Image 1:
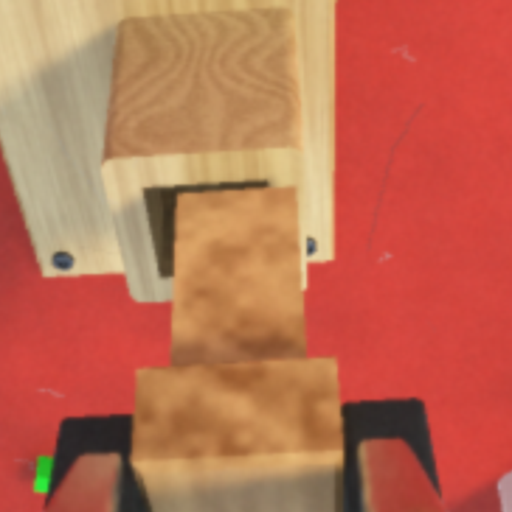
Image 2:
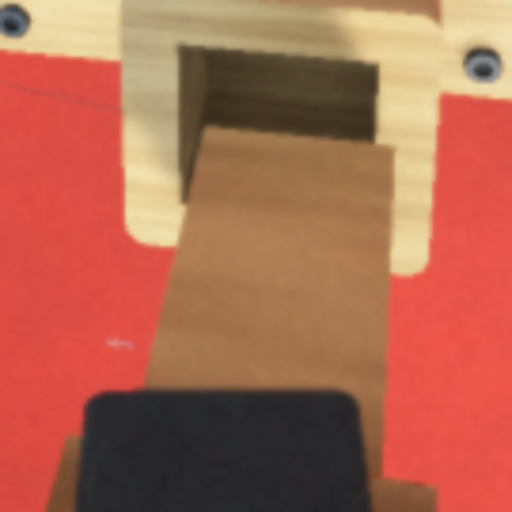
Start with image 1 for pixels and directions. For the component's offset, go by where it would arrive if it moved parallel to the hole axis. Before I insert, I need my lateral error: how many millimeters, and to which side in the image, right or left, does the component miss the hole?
4.5 mm, right

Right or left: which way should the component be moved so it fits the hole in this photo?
left

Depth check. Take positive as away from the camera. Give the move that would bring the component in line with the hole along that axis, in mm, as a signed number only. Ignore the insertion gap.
+2.9

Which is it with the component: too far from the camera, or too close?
Too close to the camera, 2.9 mm.

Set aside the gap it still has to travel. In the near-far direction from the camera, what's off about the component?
It's too near the camera.
